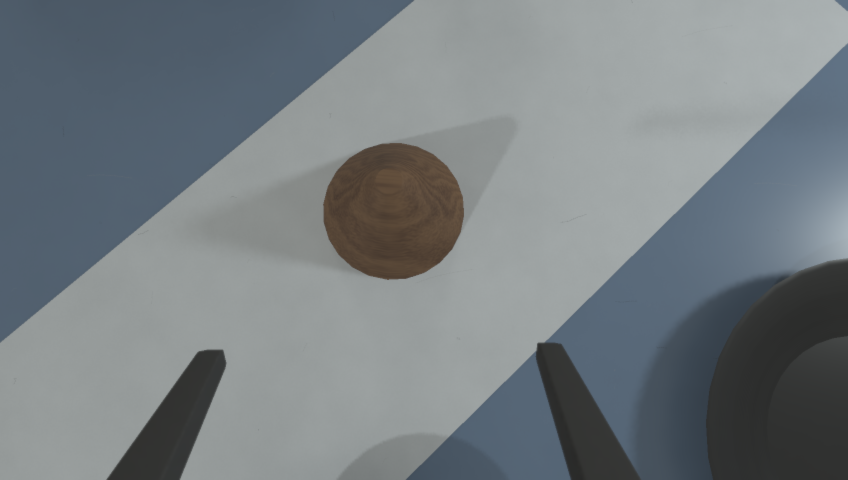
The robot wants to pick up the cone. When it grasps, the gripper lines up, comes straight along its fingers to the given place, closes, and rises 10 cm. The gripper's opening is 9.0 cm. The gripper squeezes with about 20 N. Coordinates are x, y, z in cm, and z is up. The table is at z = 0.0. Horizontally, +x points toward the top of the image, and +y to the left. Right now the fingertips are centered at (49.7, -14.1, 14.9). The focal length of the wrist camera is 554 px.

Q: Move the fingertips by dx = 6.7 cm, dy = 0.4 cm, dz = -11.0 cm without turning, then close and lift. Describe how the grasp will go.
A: It slips out as the fingers close.

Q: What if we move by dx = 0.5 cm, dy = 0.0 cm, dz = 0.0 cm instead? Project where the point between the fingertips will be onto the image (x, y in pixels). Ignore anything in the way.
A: (381, 336)

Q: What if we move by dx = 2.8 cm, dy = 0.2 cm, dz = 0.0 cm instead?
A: (374, 258)

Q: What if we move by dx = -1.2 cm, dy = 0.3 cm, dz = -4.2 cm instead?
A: (378, 386)

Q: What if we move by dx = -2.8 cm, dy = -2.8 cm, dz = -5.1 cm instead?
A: (464, 430)
